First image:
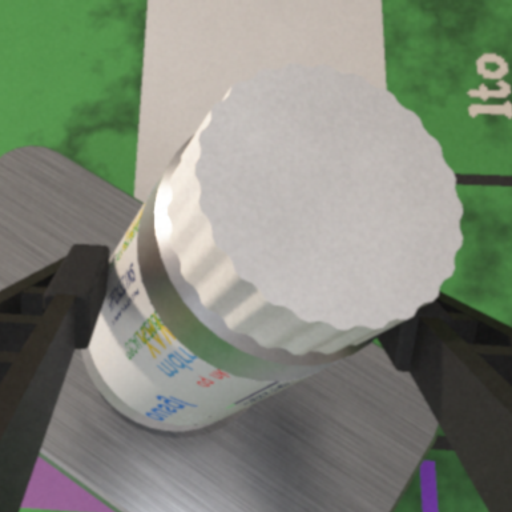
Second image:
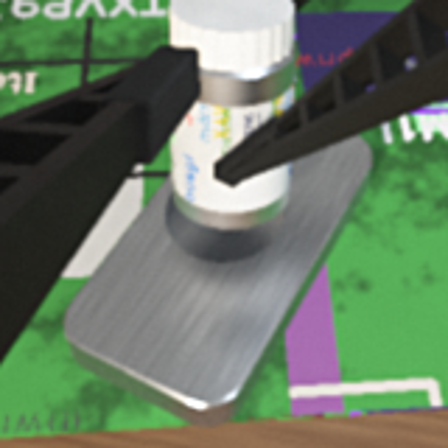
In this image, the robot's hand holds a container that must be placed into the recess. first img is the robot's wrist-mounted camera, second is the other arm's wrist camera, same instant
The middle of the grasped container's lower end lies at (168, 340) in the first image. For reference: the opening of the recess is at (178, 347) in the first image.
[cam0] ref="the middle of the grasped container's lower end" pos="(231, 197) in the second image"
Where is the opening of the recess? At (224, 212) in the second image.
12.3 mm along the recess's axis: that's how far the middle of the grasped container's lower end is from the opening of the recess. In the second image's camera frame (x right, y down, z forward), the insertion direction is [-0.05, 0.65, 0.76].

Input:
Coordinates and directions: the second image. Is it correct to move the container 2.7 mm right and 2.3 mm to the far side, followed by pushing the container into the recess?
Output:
No. That move goes the wrong way. Swing the container's back end 16.5° to the near side, pivoting on its bottom. Shift the container 2.7 mm left and 2.3 mm to the far side. Then push it straight in.
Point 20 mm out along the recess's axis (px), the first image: (180, 317)
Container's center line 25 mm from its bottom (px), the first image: (208, 304)
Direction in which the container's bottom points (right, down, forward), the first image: [-0.22, 0.29, 0.93]
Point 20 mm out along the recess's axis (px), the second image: (223, 178)
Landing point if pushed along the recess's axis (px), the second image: (231, 217)
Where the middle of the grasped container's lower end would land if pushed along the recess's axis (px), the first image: (167, 357)
